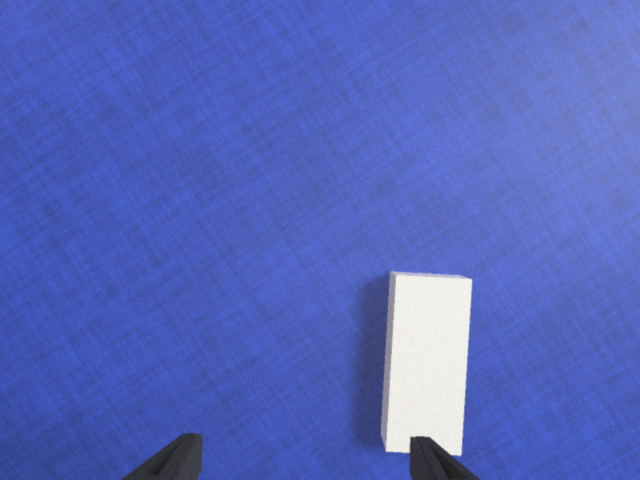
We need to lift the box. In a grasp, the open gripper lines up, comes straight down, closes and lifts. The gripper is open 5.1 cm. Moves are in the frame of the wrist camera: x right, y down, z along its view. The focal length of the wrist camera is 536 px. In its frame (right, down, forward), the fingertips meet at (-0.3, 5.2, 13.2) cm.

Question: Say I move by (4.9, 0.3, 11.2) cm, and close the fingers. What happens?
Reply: It's held firmly, and lifts cleanly.

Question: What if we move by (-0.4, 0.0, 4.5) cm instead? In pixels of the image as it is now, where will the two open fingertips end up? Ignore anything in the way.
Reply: (220, 398) and (375, 400)
